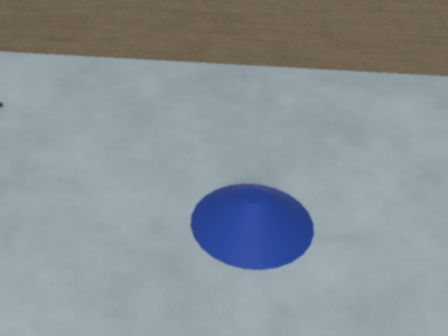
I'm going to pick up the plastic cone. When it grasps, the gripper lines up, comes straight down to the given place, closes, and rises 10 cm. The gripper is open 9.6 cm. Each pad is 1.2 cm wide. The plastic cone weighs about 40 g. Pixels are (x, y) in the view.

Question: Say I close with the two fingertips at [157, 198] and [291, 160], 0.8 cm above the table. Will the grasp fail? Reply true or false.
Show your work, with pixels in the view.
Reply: Way in: clear.
Between the pads: nothing. They close 0.2 cm short of it.
Answer: true
